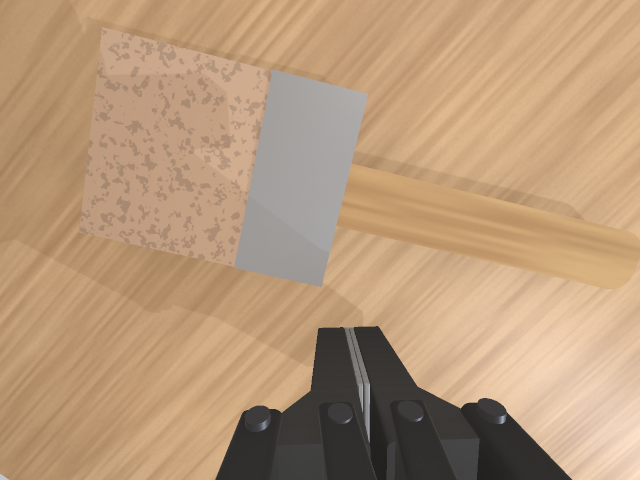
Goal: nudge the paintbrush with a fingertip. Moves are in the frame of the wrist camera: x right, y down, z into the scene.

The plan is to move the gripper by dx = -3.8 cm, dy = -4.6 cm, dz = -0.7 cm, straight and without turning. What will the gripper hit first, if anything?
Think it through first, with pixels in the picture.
Path of the gripper's tip: [348, 355] to [229, 215]
Height above the table: 0.5 cm to 0.5 cm
After 2.2 cm, a finger hits the paintbrush at [321, 285].
Answer: The paintbrush
